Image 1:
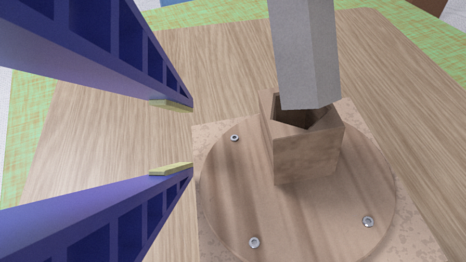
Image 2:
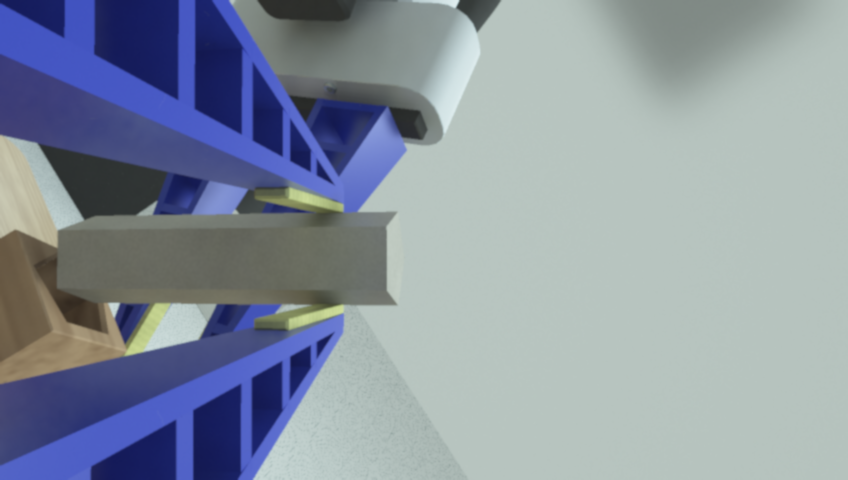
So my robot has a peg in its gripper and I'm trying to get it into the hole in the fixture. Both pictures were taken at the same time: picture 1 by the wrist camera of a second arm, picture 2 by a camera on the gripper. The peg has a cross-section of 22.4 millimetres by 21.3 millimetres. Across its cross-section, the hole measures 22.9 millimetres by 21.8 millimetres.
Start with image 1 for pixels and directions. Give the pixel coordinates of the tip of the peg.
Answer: [308, 102]
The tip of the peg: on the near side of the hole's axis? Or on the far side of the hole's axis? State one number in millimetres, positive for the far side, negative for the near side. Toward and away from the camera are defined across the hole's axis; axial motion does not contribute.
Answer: -4.4
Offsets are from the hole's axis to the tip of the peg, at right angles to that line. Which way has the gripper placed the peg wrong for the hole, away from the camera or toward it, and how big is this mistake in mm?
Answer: Toward the camera, 4.4 mm.
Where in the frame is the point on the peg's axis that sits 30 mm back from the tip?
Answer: [299, 20]
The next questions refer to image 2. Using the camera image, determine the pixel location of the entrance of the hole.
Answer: [75, 293]
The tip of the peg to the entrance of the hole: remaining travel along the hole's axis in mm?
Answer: 6.6 mm
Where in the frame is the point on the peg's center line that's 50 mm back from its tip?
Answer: [275, 258]
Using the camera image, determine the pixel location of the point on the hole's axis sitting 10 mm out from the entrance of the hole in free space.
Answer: [110, 272]
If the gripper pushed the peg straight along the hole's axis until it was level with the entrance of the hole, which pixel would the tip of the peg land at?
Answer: [62, 273]
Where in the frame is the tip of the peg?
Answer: [85, 259]
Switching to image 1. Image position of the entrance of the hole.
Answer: [298, 106]
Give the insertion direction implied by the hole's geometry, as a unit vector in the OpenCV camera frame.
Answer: [0.12, 0.66, 0.74]
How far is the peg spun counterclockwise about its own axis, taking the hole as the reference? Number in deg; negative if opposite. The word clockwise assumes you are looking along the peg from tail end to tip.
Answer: 0
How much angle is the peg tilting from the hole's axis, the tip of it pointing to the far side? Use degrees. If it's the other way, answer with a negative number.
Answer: -32
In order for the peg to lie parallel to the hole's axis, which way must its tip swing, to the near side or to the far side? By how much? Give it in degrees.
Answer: far side, 32 degrees
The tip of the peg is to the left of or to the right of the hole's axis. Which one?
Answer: right
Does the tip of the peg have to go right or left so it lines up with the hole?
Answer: left
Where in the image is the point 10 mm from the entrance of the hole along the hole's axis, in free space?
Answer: [299, 87]
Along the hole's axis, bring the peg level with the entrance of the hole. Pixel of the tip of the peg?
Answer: [307, 115]
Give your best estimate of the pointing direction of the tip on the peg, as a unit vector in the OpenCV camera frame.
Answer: [0.17, 0.95, 0.25]
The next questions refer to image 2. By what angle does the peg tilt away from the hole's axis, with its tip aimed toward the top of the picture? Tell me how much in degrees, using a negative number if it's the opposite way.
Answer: 27
